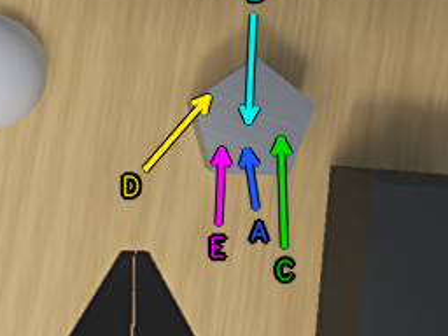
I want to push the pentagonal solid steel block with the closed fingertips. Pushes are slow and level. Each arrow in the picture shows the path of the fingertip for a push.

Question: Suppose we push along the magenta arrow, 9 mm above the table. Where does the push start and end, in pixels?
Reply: From (218, 223) to (222, 149)

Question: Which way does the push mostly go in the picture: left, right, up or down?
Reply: up

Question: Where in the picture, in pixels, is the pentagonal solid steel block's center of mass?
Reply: (246, 122)

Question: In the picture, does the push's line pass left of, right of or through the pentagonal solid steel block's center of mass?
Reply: Left of it

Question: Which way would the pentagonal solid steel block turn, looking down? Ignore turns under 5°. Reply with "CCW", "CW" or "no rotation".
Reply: CW
